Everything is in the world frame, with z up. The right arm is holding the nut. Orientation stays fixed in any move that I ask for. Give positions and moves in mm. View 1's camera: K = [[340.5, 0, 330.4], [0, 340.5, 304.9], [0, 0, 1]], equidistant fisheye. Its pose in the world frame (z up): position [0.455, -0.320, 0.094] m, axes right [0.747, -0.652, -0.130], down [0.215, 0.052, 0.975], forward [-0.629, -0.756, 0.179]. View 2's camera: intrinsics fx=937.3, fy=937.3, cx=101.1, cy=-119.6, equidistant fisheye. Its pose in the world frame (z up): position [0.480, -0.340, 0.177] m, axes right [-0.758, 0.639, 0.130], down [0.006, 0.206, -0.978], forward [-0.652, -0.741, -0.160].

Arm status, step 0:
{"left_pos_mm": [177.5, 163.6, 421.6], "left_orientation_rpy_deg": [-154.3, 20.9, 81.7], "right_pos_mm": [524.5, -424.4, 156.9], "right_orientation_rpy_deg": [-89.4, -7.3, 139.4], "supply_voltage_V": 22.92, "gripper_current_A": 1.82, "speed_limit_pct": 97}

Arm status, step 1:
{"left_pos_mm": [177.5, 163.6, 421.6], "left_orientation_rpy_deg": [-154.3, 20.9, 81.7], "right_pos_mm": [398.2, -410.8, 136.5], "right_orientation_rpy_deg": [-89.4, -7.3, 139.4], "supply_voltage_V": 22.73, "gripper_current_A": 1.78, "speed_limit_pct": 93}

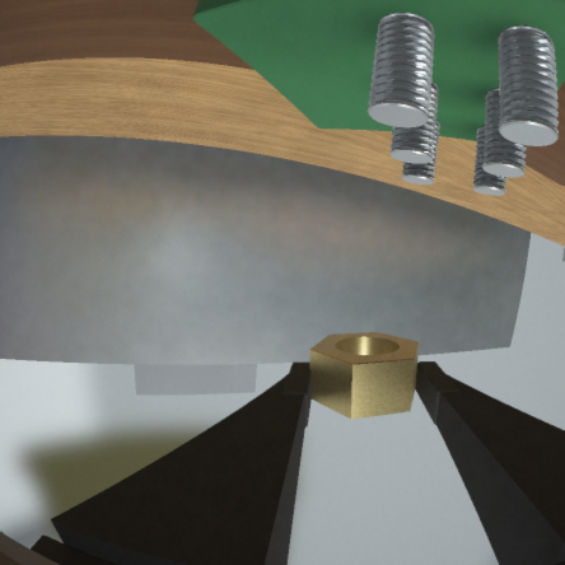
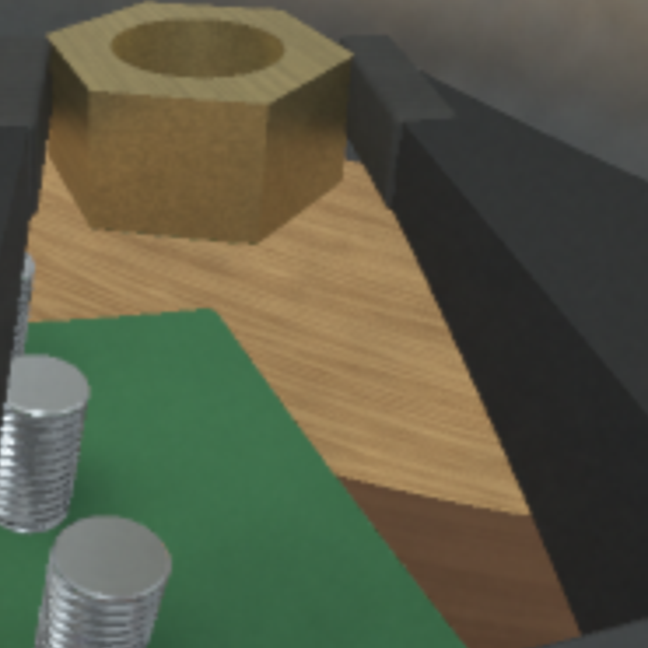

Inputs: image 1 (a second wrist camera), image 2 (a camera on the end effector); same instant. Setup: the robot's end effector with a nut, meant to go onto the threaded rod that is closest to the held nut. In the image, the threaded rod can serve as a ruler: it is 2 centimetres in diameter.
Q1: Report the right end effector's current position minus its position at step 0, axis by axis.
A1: [-126.3, 13.6, -20.4]
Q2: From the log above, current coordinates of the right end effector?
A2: [398.2, -410.8, 136.5]
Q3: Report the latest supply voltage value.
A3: 22.73 V
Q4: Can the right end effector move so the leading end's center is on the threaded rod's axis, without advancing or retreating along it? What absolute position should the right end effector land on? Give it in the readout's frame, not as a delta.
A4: [398.1, -410.9, 136.5]
